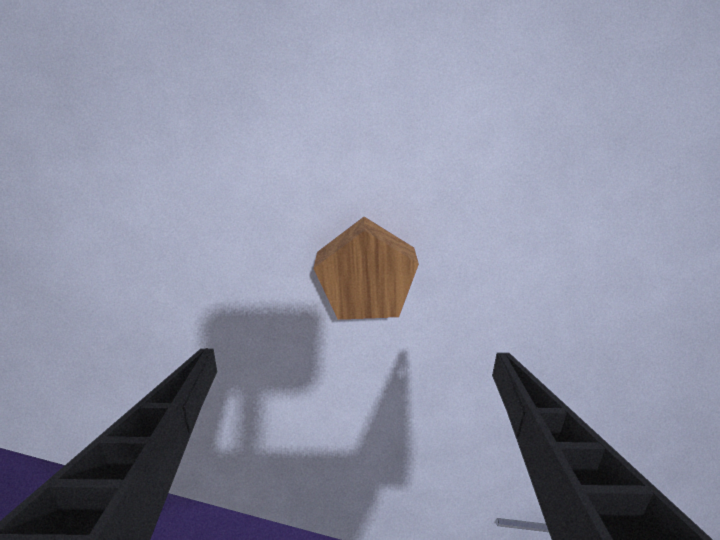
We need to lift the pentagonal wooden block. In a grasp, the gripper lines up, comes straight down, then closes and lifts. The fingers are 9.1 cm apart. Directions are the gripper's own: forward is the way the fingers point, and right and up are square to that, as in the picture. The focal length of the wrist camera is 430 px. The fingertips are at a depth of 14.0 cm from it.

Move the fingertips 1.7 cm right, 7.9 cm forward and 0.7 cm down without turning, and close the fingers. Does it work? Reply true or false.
true

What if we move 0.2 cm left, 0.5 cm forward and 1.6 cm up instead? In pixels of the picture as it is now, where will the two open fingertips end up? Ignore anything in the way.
[206, 308] and [490, 313]

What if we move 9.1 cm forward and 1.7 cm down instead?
[271, 276] and [441, 278]
